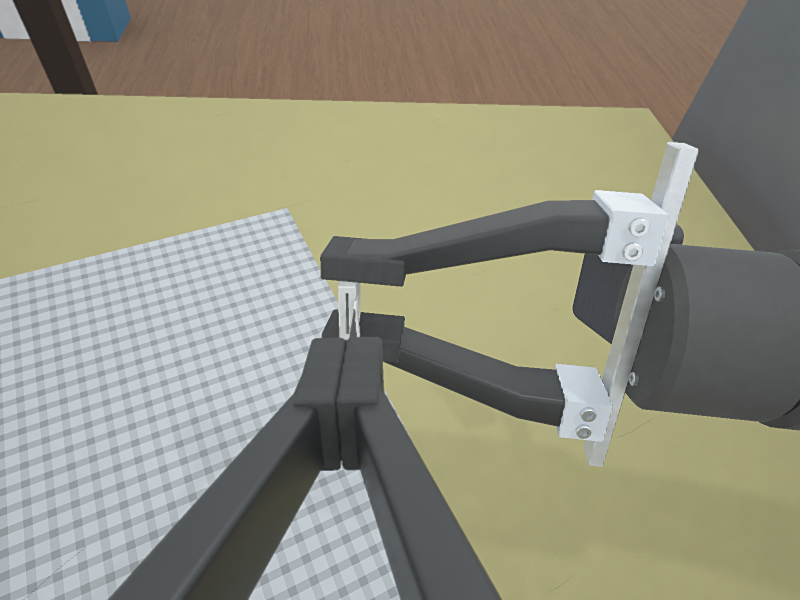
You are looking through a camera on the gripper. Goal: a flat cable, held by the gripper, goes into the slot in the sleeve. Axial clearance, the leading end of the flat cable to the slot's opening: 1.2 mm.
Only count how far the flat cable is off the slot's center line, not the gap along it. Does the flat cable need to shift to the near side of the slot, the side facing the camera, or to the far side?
far

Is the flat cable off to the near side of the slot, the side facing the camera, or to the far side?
near
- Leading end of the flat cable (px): (357, 315)
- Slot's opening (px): (347, 314)
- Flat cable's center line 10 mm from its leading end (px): (355, 329)
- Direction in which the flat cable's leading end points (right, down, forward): [0.00, -0.44, 0.90]
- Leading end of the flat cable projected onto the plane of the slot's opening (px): (358, 314)
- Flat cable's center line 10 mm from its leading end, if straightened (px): (355, 329)
